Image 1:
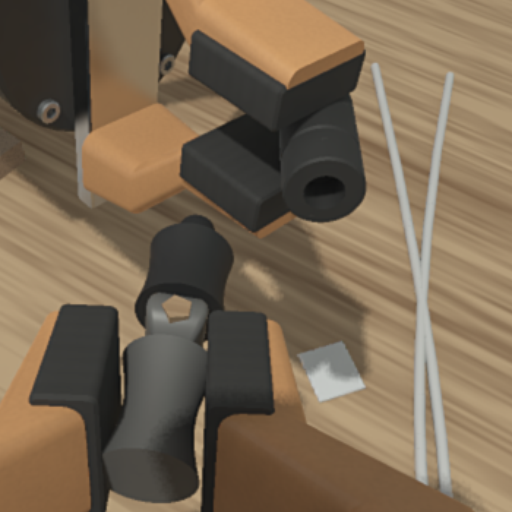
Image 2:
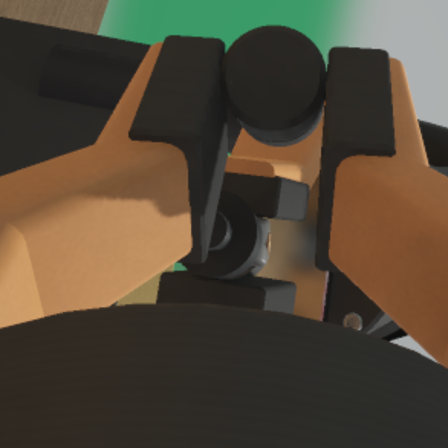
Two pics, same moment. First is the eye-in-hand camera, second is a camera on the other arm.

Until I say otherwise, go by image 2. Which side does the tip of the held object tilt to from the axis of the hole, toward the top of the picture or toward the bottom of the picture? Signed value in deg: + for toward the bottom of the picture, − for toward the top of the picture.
-6

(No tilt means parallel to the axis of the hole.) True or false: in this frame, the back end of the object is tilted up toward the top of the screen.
False

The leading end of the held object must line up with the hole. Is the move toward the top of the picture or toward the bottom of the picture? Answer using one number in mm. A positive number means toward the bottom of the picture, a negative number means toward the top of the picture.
-19.5

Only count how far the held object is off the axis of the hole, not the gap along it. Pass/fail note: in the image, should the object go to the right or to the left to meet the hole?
To the right

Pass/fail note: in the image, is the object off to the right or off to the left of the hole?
Off to the left
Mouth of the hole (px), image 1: (324, 192)
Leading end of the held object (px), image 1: (197, 227)
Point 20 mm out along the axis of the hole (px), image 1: (334, 280)
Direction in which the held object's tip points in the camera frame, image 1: [0.12, -0.76, 0.64]
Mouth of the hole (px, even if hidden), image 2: (280, 103)
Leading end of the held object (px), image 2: (208, 229)
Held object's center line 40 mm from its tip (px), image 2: (233, 245)
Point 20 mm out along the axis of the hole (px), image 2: (284, 119)
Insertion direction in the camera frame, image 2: [0.04, -0.17, -0.98]
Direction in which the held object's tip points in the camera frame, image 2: [0.03, -0.27, -0.96]
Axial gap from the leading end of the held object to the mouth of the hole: 0.8 mm
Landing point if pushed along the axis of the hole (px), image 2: (207, 229)
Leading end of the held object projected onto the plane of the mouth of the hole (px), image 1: (197, 224)

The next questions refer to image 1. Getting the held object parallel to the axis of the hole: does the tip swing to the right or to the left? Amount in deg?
Left, 5 degrees

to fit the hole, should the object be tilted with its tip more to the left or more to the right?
left
